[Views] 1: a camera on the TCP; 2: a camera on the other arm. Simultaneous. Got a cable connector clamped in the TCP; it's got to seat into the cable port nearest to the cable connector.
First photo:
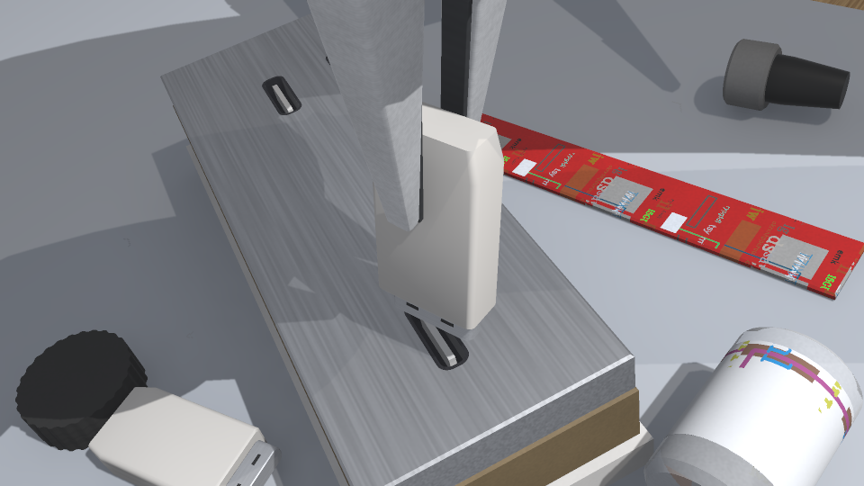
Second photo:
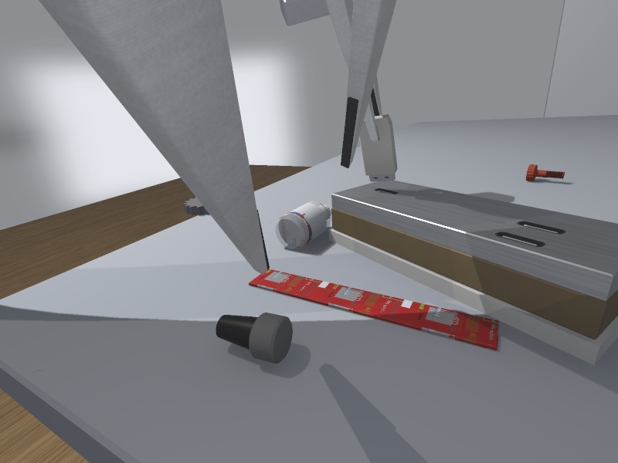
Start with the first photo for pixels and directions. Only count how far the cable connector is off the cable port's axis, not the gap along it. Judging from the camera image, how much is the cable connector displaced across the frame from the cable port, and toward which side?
1.1 mm toward the right
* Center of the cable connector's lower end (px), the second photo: x=382, y=179
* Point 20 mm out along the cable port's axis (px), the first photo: x=417, y=270
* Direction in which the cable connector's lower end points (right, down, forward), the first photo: [0.01, 0.76, 0.65]
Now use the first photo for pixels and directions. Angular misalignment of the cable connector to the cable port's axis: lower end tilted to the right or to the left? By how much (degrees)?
11.1° left
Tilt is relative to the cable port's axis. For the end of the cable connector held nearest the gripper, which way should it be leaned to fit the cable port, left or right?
left
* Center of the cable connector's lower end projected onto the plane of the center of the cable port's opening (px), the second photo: x=382, y=190
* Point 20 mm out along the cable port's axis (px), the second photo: x=386, y=165
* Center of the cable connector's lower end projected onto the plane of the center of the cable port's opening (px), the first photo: x=443, y=342
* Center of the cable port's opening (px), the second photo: x=386, y=191
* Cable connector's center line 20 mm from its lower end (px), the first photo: x=436, y=242
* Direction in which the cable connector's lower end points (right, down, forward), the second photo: [0.23, 0.85, 0.47]
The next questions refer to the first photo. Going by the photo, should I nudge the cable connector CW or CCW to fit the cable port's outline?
Nudge it 30.6° CW.
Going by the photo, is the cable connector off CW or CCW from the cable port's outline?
It's off 30.6° CCW.
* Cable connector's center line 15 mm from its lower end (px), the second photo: x=379, y=161
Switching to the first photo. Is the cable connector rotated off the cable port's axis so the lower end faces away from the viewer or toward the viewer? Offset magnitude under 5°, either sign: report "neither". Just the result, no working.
neither
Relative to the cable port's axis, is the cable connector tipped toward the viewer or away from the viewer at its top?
Away
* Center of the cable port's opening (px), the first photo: x=435, y=331
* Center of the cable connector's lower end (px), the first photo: x=436, y=317
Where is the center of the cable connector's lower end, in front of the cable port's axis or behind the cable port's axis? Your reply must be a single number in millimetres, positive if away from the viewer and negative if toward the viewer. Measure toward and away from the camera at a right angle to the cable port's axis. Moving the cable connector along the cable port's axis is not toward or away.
-3.3
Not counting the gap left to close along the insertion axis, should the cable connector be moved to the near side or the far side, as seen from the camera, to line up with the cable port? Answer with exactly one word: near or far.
far
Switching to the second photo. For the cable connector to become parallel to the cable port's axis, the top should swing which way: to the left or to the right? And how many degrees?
7.5° right
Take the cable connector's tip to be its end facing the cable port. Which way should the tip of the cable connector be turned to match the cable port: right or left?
Left
